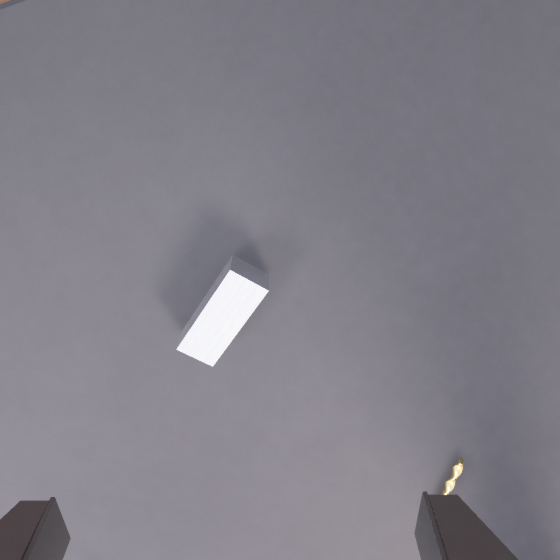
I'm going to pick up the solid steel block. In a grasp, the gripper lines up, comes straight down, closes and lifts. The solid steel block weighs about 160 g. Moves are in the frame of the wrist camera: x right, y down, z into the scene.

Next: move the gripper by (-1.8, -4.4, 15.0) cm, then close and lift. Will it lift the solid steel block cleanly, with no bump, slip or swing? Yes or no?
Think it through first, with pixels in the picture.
Open fingertips: (155, 295) and (303, 292)
Their height above the table: 0.7 cm
Way in: clear.
The fingers overlap it by 0.9 cm from their tips.
Width at the pads: 3.4 cm
Once gripped, the pads press on it head-on.
Weight: about 160 g
Center of mass: (222, 312), 1.3 cm horizontally from the middle of where it's gripped
The pads can hold that.
Answer: Yes
